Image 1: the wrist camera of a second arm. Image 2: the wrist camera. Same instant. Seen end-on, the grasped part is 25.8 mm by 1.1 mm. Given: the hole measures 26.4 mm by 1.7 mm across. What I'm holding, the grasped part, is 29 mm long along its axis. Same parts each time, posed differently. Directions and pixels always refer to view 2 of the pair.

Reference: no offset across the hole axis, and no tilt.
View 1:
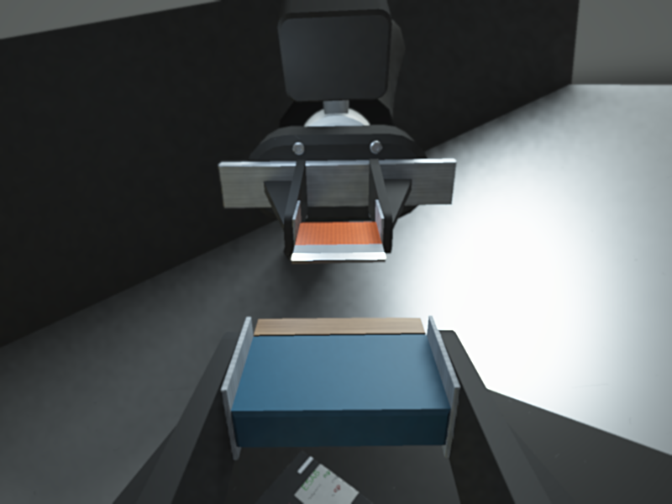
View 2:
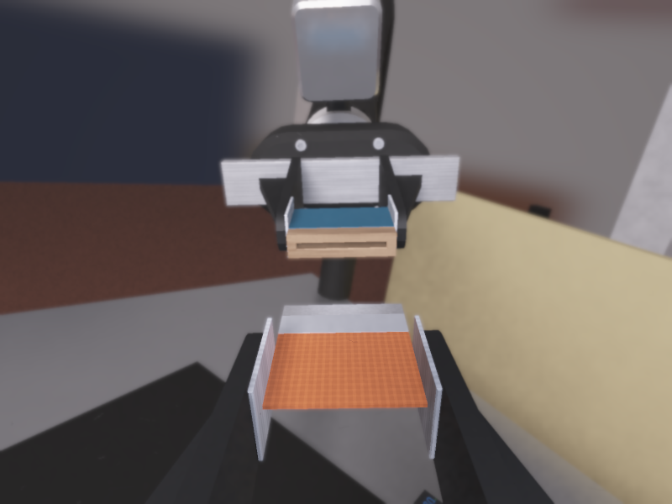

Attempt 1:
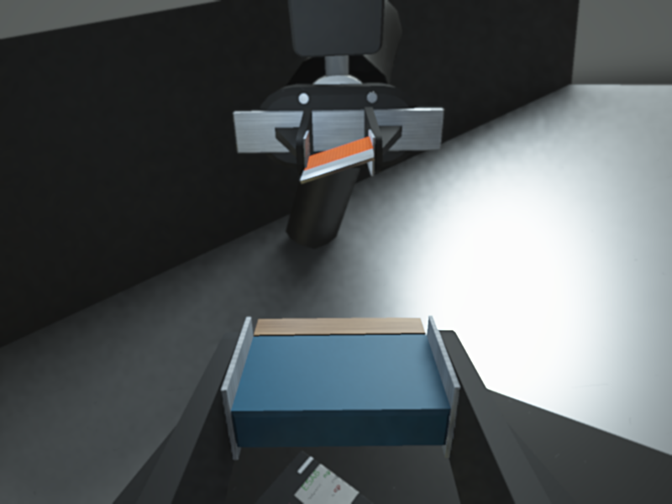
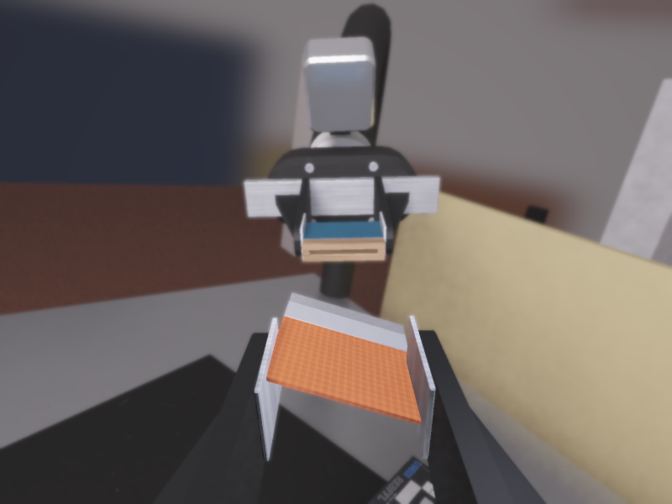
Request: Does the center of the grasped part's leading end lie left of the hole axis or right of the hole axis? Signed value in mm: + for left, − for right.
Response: -0.5
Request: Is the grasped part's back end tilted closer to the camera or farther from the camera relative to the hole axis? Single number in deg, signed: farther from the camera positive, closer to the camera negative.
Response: -5
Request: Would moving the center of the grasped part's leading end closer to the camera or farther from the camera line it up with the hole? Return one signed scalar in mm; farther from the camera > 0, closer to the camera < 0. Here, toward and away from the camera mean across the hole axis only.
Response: +16.9
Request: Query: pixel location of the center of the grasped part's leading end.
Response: (347, 311)
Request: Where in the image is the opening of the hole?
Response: (343, 252)
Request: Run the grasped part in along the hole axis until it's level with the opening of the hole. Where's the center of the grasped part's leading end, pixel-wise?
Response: (343, 211)
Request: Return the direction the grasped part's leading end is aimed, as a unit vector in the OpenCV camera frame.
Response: [0.05, -0.35, 0.94]

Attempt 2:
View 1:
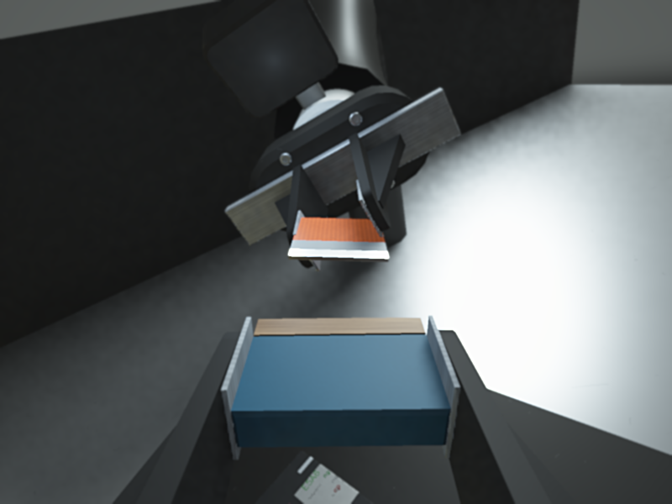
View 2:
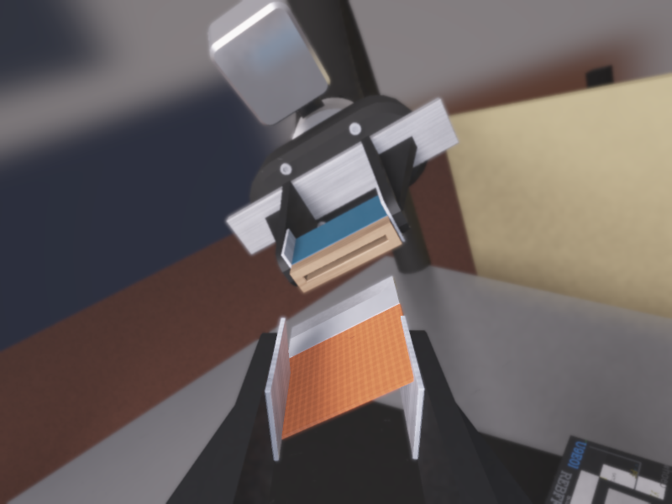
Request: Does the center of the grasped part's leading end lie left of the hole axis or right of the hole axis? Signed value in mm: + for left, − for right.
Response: +1.6
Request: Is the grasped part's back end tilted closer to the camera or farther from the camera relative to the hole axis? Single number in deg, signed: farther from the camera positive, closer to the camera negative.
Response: 0
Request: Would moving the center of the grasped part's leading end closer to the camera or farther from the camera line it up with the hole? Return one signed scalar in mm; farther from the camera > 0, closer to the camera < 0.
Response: +3.3
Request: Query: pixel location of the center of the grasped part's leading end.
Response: (341, 304)
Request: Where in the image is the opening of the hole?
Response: (345, 259)
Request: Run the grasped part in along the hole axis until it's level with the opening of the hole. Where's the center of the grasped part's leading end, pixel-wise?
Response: (338, 249)
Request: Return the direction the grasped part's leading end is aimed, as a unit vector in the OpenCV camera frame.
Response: [-0.01, -0.46, 0.89]

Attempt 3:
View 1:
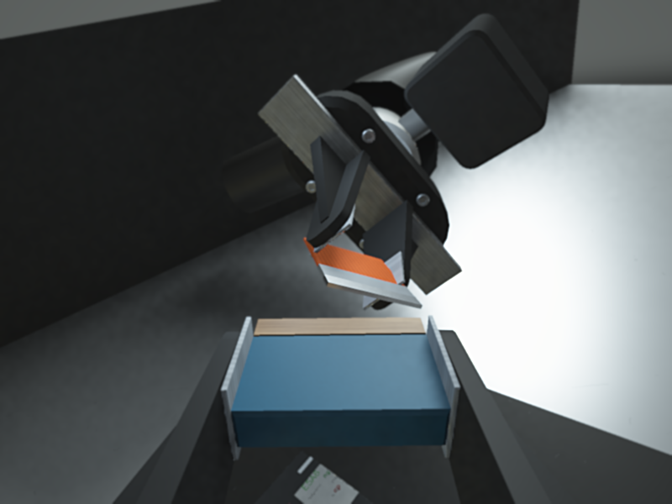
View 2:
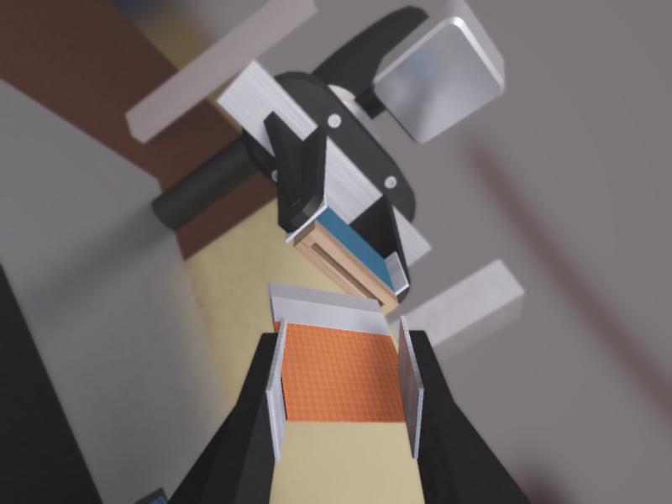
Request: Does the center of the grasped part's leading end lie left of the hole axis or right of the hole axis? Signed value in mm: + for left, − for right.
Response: +5.7
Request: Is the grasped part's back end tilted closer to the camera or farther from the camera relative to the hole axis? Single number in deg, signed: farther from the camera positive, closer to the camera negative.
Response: +13
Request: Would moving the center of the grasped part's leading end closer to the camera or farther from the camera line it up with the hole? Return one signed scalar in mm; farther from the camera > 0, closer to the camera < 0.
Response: +6.9
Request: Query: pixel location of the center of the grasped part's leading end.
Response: (325, 293)
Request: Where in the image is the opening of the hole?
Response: (348, 277)
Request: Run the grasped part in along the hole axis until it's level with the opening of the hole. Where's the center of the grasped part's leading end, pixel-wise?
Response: (323, 257)
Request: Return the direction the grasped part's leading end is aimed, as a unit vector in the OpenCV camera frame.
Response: [-0.22, -0.65, 0.73]

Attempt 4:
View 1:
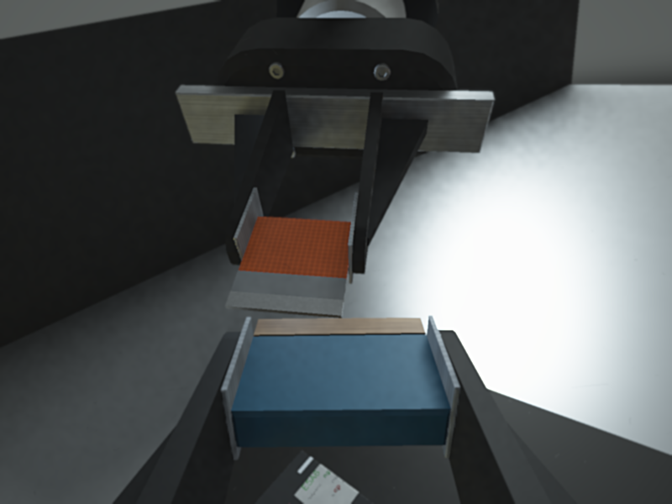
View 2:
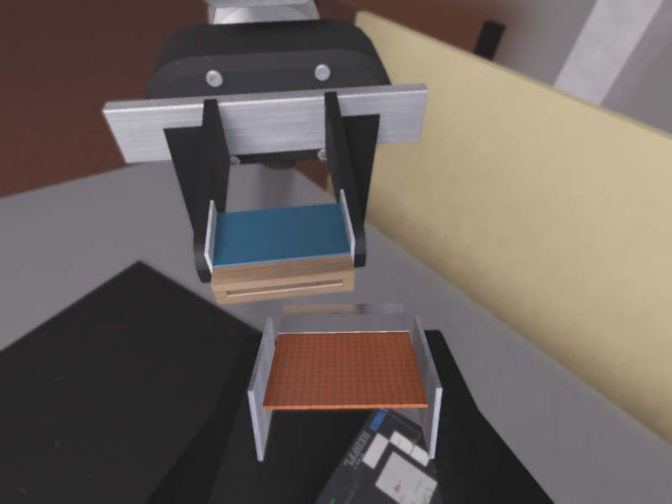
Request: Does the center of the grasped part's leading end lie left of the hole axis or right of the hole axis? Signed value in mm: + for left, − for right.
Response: -12.3
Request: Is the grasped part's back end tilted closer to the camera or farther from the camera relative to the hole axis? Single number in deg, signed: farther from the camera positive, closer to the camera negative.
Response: -24
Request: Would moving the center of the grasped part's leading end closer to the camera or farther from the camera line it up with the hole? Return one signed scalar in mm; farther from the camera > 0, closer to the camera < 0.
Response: +0.2
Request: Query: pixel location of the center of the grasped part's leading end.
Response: (342, 306)
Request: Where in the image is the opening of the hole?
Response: (285, 287)
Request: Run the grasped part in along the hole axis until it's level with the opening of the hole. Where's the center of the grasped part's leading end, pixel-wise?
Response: (338, 280)
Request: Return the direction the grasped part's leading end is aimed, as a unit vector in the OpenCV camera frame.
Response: [0.00, -0.42, 0.91]
